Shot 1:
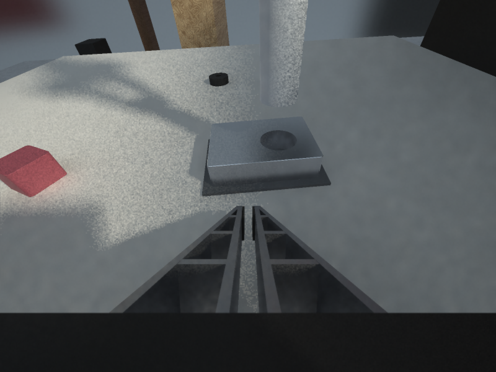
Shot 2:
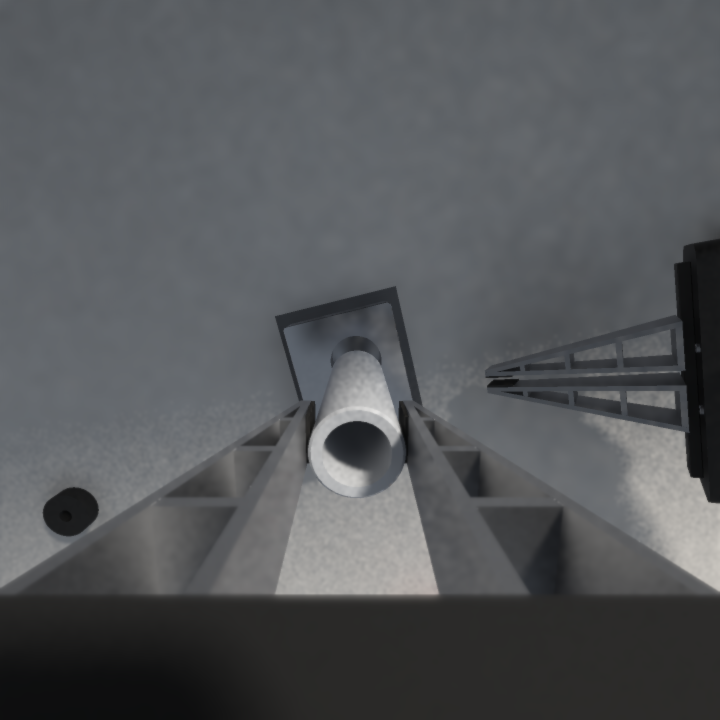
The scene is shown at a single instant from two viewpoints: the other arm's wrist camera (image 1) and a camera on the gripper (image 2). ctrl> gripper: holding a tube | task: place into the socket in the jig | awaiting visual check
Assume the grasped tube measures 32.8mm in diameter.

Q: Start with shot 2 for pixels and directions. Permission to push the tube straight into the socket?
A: Yes. It's lined up and straight, so push it straight in.
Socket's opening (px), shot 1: [278, 139]
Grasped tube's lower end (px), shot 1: [278, 99]
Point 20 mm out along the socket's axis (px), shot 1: [279, 121]
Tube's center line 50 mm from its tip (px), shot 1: [281, 30]
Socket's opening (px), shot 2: [356, 361]
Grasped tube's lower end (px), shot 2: [357, 376]
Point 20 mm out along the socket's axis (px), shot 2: [356, 366]
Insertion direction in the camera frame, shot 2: [0.00, -0.18, 0.98]
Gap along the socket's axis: 42.4 mm
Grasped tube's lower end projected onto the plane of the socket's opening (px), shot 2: [356, 363]
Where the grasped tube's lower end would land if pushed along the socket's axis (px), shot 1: [276, 139]
